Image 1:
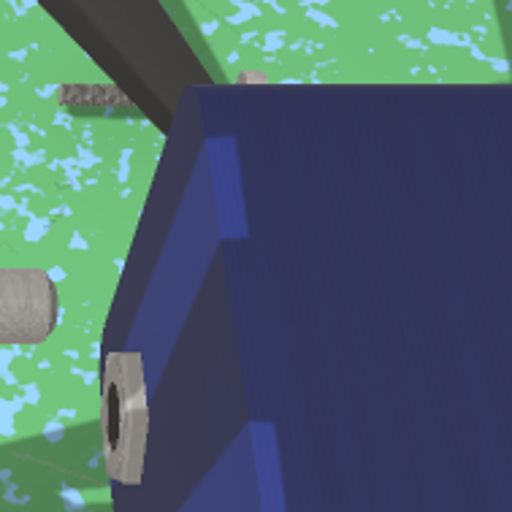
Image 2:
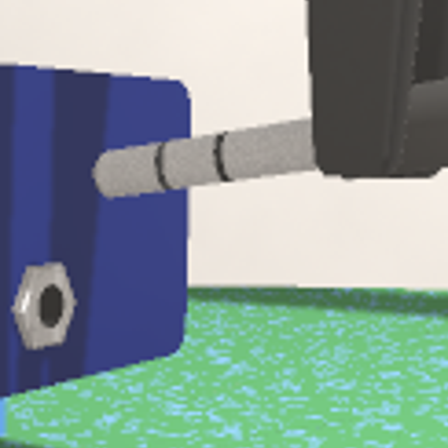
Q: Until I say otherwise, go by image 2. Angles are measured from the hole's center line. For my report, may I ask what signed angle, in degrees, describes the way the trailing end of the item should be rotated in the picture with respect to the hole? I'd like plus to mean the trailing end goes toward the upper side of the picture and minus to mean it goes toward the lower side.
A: -6°
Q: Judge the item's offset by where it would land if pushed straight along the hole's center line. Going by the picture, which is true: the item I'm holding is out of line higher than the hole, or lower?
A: higher
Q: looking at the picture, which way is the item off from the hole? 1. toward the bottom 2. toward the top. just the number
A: 2
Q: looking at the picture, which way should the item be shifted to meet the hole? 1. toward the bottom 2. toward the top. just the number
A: 1
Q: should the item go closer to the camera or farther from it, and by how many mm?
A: farther from the camera, 2 mm
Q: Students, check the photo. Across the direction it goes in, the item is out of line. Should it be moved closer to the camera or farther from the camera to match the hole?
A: Farther
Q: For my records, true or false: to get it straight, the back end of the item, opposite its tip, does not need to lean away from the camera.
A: True
